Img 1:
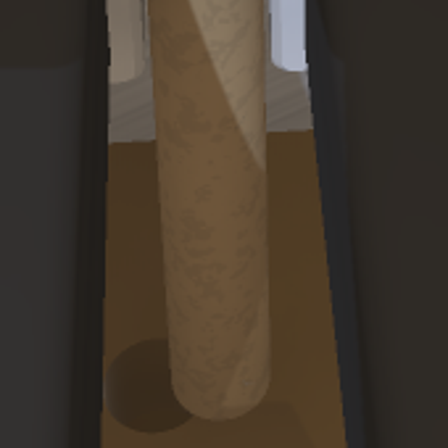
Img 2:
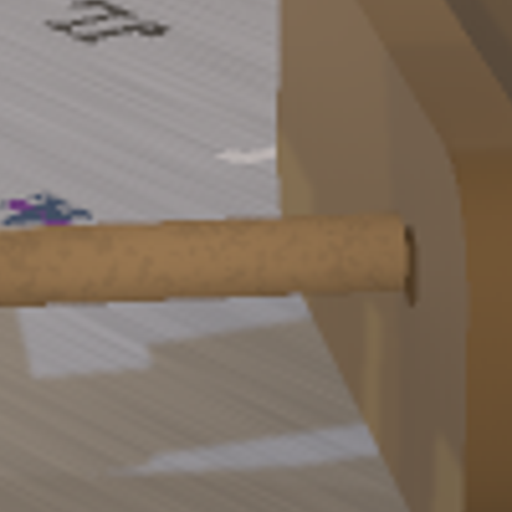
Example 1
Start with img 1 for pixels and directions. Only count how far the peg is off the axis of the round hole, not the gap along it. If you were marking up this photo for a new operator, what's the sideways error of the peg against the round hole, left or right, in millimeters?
Right, 4.3 mm

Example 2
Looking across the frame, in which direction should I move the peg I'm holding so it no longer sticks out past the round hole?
To the left.

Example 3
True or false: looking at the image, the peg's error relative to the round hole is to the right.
True
